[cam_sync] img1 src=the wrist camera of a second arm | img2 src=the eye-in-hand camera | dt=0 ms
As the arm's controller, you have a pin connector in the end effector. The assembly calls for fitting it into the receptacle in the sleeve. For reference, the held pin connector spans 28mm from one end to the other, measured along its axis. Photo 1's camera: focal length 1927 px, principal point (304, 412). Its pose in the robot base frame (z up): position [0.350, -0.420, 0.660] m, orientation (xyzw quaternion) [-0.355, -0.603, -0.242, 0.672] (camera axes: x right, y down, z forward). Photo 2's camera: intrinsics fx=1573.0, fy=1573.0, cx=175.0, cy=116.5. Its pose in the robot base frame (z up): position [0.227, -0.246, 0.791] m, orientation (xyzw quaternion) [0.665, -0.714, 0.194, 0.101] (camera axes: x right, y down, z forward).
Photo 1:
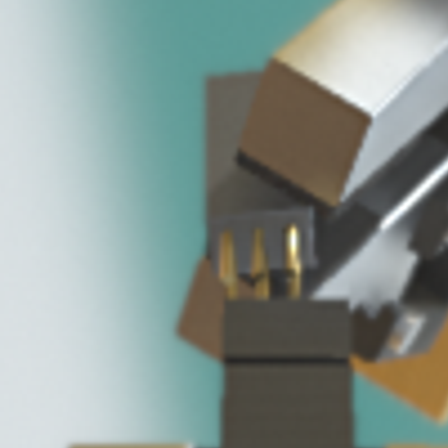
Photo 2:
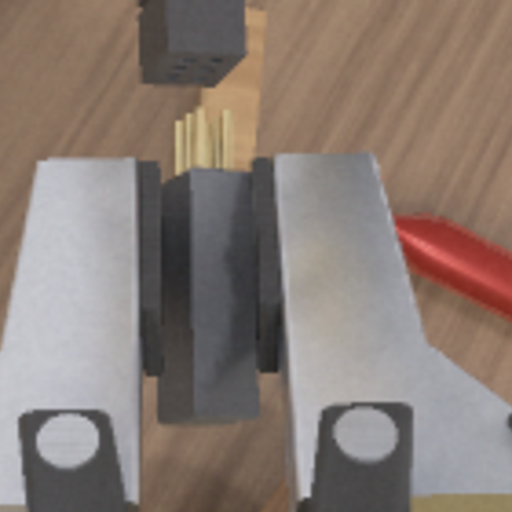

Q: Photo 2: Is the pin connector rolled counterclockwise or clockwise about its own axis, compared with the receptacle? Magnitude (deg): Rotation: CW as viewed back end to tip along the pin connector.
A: Clockwise, 6 degrees

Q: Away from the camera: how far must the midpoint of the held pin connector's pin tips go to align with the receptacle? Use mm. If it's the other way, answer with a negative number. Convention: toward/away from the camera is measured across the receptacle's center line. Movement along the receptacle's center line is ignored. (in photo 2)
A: -2.2

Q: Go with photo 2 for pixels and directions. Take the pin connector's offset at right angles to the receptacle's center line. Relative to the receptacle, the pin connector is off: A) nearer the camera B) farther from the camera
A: B

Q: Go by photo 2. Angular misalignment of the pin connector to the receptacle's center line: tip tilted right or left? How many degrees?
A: Right, 2 degrees

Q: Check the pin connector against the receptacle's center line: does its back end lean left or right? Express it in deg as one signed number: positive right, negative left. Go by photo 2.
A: -2

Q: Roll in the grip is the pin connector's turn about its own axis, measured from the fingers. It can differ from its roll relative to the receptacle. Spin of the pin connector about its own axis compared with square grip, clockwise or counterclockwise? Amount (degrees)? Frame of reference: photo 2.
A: Clockwise, 23 degrees
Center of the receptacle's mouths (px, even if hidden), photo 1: (286, 332)
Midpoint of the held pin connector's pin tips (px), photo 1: (261, 288)
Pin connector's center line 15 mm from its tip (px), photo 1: (257, 179)
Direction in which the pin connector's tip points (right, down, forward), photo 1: [0.04, 0.68, -0.74]
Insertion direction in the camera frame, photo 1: [0.01, 0.70, -0.72]
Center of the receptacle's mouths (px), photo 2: (192, 69)
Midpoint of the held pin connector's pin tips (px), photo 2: (202, 116)
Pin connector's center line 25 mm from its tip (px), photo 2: (206, 391)
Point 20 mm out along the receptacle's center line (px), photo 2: (204, 286)
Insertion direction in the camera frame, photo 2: [-0.05, -0.96, 0.28]
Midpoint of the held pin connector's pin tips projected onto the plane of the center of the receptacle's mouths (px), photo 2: (200, 76)
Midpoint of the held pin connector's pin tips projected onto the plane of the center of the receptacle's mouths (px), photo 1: (261, 320)
